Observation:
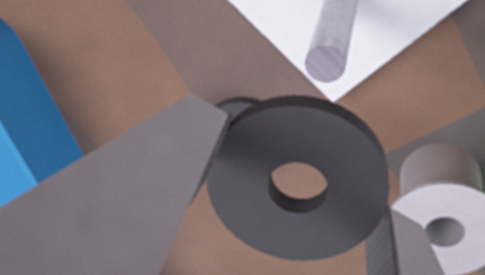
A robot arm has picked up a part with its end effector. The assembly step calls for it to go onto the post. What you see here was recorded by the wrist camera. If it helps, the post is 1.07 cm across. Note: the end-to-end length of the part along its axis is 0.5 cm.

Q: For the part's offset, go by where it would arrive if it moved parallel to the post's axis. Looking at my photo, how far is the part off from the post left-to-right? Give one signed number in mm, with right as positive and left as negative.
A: +0.6 mm

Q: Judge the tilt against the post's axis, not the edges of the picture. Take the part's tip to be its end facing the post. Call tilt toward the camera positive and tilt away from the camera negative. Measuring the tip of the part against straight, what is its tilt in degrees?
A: -5°

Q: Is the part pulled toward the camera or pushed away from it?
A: pushed

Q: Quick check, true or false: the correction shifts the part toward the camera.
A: True

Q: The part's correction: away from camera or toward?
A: Toward the camera.
